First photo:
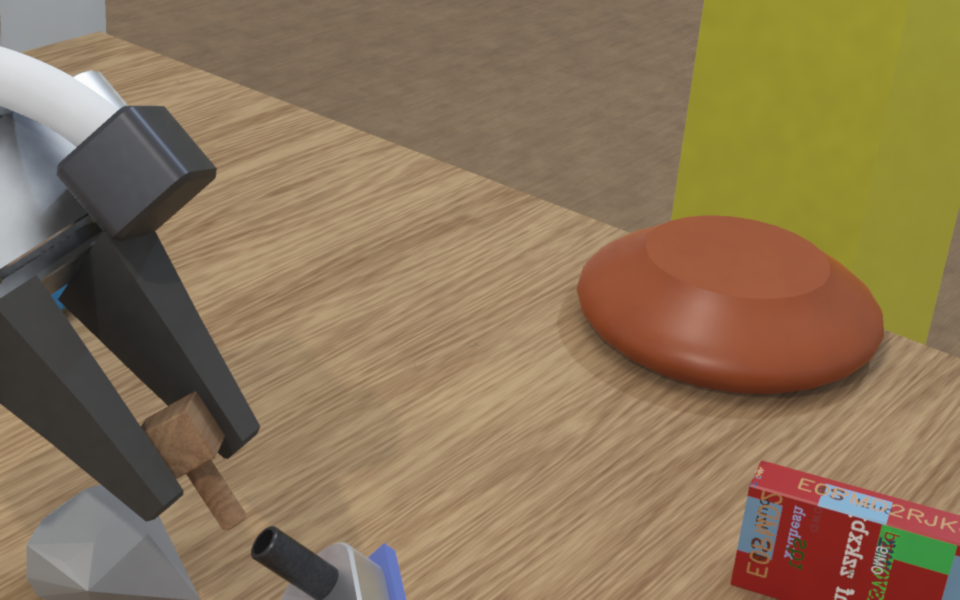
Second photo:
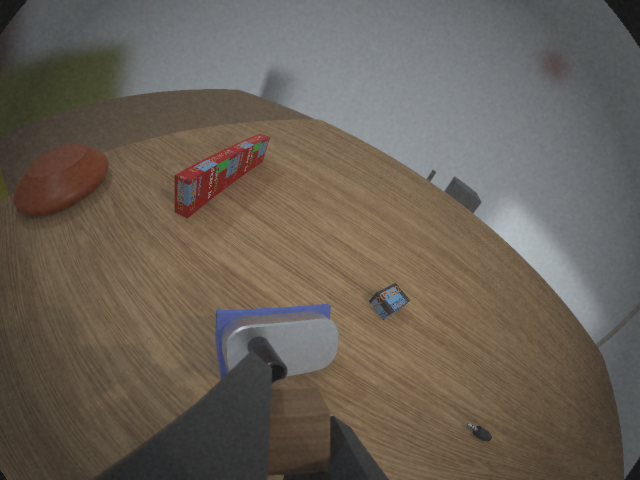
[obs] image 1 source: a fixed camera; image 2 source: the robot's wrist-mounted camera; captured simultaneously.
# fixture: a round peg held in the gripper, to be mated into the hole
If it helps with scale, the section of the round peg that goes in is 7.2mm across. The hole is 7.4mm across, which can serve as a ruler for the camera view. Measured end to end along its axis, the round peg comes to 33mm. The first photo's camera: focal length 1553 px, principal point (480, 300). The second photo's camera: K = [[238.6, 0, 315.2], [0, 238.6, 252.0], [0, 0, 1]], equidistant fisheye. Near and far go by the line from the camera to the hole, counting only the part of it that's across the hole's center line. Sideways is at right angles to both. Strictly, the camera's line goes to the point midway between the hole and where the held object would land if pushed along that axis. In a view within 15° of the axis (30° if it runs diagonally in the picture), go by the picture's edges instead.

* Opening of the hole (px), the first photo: (263, 541)
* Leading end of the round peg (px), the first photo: (235, 522)
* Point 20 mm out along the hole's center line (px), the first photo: (203, 502)
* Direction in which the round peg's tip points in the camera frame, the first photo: [0.49, 0.84, 0.23]
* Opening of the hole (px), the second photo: (274, 373)
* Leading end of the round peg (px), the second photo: (281, 389)
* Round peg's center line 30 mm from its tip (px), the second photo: (288, 439)
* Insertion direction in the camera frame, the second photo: [-0.46, -0.08, 0.89]
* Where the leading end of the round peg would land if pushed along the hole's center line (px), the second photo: (272, 374)
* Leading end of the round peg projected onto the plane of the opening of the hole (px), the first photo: (262, 540)
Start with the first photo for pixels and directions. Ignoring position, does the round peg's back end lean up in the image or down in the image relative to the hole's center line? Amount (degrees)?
Up, 22°
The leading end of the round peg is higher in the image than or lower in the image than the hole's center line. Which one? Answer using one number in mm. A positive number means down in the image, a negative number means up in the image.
0
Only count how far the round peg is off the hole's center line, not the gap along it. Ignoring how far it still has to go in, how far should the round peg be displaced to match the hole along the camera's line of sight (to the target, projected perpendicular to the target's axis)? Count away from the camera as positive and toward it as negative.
-1 mm
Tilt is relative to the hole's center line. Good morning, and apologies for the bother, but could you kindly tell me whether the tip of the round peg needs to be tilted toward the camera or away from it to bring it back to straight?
Away
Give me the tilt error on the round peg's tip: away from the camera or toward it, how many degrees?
Toward the camera, 9°
